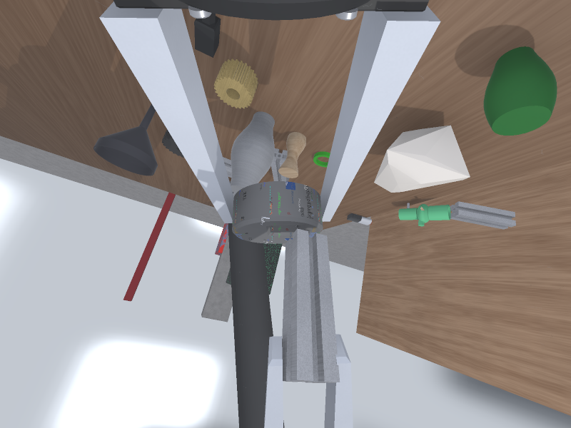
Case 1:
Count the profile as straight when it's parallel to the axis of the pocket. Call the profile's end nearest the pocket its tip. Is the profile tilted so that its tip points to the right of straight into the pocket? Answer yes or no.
yes

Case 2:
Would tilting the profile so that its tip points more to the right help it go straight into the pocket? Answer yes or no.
no

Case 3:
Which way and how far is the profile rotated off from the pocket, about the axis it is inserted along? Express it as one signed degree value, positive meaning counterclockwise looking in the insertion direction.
-19°

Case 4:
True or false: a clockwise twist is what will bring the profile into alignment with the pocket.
False

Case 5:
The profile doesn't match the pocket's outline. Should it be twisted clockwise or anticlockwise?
anticlockwise

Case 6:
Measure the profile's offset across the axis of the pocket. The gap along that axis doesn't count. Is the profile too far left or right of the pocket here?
right

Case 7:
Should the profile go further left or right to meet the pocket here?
left

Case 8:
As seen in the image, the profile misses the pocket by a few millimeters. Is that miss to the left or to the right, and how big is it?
To the right, 13.1 mm

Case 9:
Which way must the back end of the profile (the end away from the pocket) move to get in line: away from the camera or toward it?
Away from the camera

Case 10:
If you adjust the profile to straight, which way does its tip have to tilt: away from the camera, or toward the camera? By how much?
Toward the camera, 17 degrees

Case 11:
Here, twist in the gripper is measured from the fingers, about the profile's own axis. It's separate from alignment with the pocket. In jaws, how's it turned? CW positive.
+19°

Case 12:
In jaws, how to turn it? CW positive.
-19°
